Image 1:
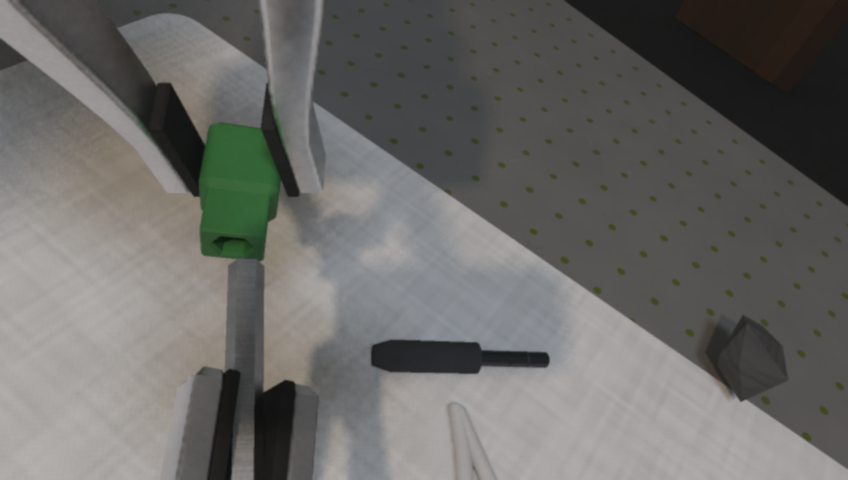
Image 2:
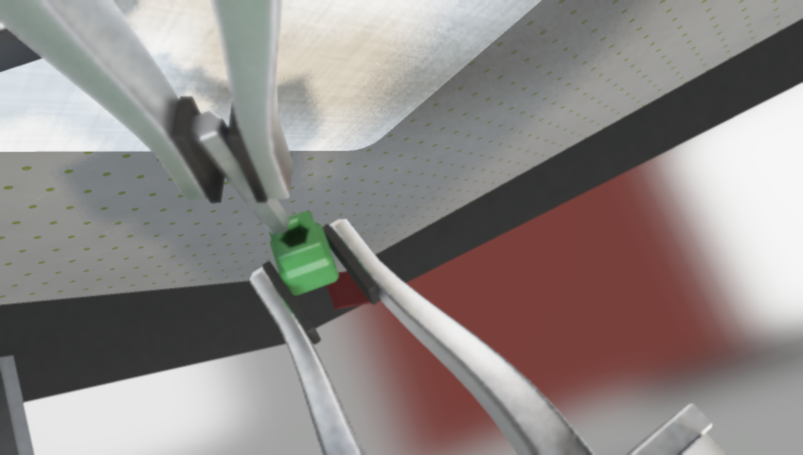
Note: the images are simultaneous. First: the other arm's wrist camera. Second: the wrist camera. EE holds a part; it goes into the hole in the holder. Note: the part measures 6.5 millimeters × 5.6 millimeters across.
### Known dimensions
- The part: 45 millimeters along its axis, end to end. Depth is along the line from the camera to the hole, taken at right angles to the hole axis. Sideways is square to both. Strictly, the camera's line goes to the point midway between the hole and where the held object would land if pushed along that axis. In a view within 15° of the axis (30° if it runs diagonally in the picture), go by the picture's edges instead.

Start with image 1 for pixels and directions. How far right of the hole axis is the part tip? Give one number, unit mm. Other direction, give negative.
2.8
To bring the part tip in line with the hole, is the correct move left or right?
left
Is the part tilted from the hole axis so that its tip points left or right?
left
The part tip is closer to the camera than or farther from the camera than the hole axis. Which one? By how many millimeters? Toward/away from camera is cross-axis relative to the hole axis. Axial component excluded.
farther, 2.8 mm
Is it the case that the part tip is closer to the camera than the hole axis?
no
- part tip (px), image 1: (246, 263)
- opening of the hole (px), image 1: (232, 247)
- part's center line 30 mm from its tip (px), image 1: (243, 426)
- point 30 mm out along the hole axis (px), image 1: (209, 410)
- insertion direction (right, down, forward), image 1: [-0.02, -0.87, 0.49]
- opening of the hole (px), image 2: (293, 233)
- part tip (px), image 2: (278, 224)
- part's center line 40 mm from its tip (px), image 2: (214, 137)
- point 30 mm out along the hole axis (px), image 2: (265, 170)
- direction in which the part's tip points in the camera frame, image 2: [0.12, 0.41, 0.91]
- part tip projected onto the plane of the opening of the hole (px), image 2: (280, 227)
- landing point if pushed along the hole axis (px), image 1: (247, 255)
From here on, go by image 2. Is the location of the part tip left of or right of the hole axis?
left
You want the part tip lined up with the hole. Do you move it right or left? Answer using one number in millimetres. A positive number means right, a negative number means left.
2.4
